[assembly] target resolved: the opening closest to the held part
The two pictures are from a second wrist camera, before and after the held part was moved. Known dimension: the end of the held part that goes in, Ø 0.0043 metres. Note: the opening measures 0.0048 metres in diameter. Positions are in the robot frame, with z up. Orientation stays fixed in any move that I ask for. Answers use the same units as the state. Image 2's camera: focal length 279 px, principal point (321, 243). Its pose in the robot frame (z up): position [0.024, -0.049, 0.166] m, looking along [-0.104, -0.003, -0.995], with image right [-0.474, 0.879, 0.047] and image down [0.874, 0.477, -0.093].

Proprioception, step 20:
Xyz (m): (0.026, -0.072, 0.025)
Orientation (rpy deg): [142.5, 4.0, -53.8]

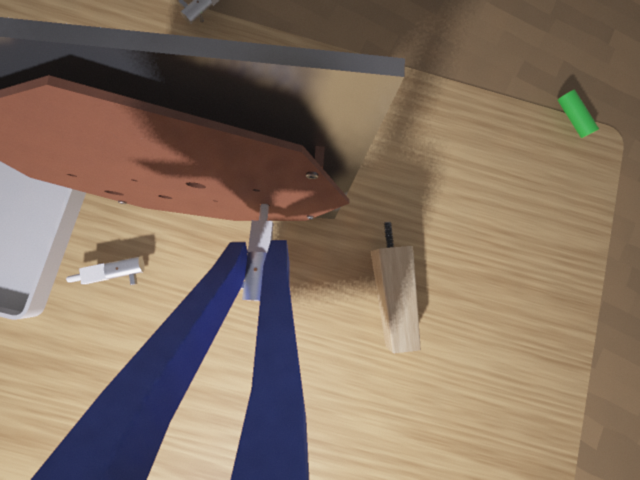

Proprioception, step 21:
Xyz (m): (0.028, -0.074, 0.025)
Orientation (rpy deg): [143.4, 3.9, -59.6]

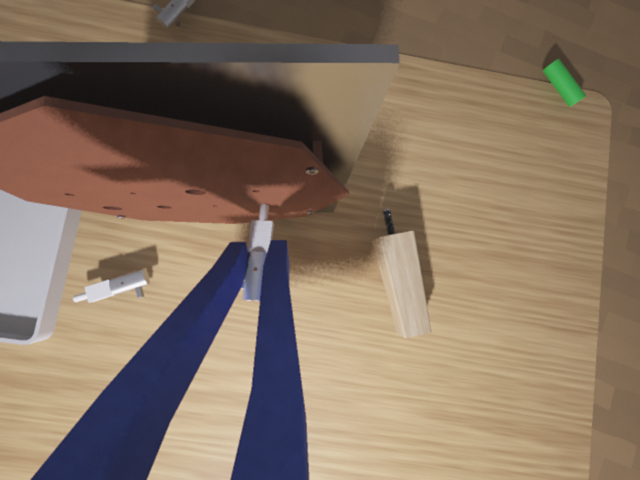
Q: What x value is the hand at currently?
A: 0.028 m
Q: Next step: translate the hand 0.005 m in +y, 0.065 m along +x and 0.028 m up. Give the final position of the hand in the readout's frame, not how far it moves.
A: (0.093, -0.069, 0.053)
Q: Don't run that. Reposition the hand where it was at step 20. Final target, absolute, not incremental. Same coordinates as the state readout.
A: (0.026, -0.072, 0.025)
